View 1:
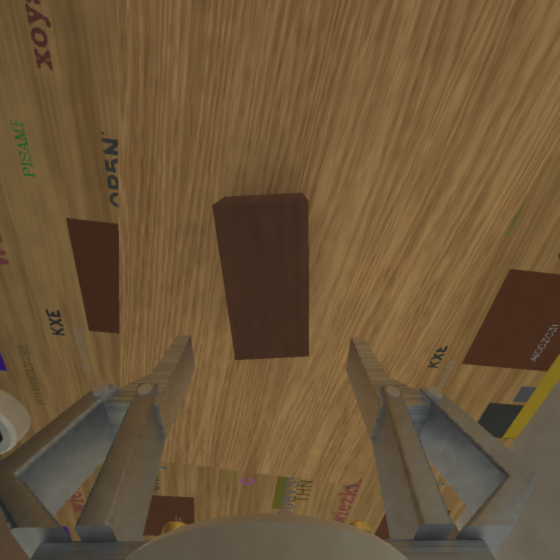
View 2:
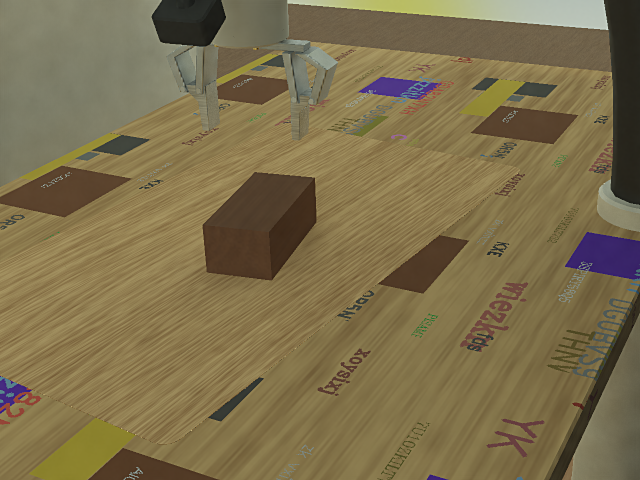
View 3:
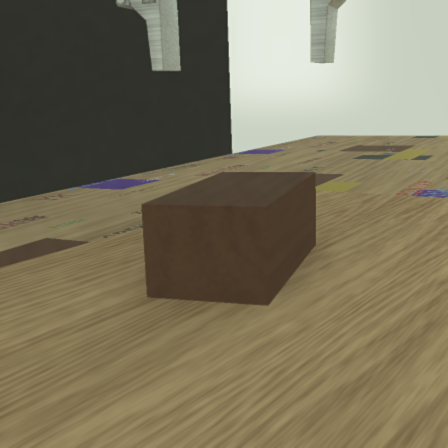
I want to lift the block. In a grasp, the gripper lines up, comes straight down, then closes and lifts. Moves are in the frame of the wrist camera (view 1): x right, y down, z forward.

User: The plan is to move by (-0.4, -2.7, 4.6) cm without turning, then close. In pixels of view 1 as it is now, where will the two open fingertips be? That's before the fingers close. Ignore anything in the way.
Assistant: (209, 291) and (324, 294)

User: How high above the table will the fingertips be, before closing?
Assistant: 5.1 cm

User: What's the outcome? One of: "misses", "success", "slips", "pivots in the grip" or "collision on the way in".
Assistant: misses

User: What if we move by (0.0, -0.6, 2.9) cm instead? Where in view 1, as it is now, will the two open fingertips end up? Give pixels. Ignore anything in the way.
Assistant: (209, 328) and (335, 330)

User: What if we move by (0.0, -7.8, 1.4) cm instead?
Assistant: (201, 201) and (341, 205)

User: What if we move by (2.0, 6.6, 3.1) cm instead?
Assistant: (243, 447) and (367, 448)

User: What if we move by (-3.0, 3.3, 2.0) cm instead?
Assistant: (150, 400) and (285, 401)
